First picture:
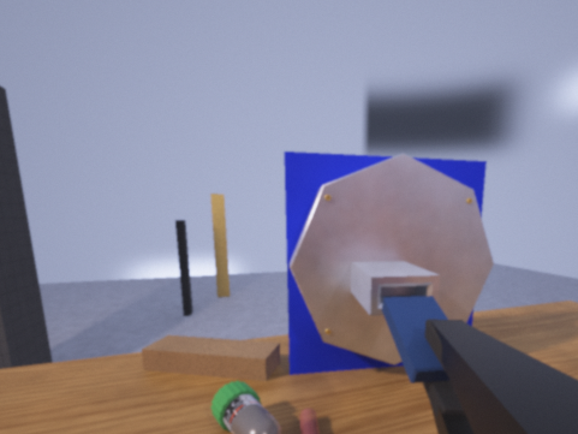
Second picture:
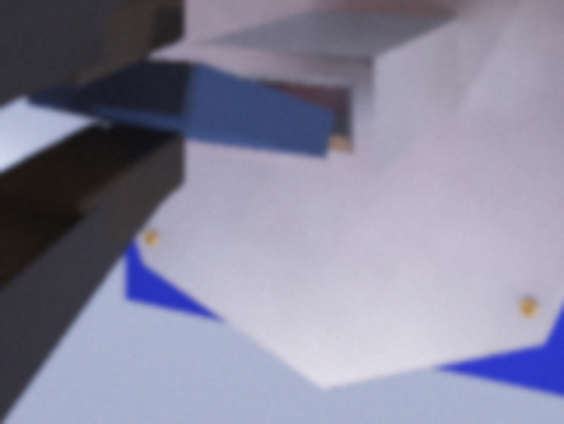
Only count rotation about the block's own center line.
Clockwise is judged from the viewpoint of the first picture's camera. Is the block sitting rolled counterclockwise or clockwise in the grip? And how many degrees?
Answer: 0°
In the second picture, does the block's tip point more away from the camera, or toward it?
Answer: away
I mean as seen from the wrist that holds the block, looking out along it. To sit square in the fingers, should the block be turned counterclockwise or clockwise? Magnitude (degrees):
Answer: 0°
